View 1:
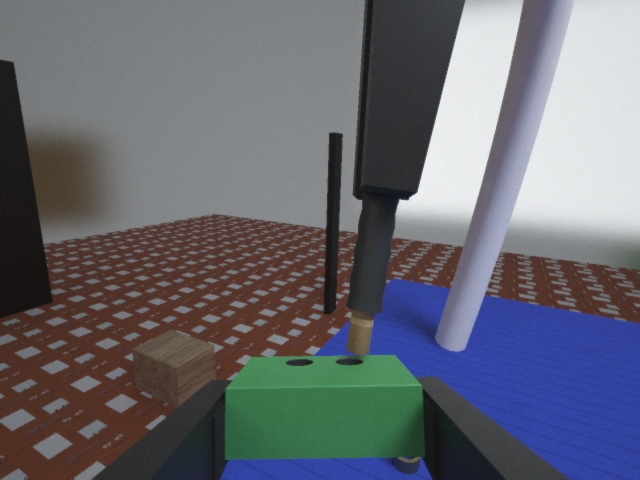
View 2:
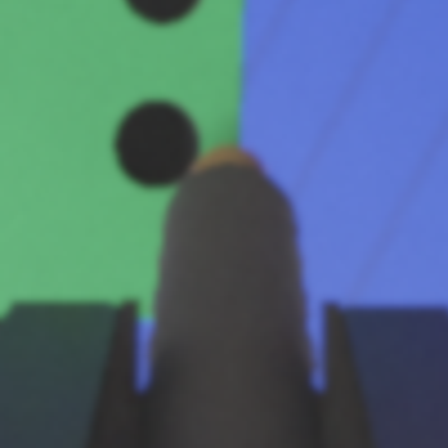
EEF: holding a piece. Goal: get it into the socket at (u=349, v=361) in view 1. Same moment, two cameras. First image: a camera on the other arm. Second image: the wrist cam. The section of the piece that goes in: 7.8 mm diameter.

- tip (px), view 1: (357, 351)
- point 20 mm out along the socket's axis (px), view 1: (347, 298)
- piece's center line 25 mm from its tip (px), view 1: (368, 278)
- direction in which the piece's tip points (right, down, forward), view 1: [-0.15, 0.99, 0.02]
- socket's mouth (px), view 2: (157, 144)
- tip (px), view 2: (230, 182)
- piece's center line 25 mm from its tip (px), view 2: (230, 272)
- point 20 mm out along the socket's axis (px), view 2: (172, 168)
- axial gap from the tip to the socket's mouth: 1.6 mm
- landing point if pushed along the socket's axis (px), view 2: (228, 180)
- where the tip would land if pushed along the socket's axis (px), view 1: (357, 356)

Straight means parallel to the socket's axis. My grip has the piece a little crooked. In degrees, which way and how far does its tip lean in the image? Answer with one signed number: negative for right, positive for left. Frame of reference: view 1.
10°

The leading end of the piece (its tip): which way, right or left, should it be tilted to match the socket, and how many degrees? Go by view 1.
Right, 10°

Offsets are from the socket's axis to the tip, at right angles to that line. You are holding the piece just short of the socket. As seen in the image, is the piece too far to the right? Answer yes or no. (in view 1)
Yes

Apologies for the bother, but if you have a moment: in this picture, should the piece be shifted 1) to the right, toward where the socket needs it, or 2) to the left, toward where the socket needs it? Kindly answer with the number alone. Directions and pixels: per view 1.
2

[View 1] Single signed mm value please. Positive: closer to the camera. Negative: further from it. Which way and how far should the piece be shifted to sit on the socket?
7.5

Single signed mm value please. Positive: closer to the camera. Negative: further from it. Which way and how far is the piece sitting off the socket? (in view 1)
-7.5

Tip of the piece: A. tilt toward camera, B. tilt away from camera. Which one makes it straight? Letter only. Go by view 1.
A
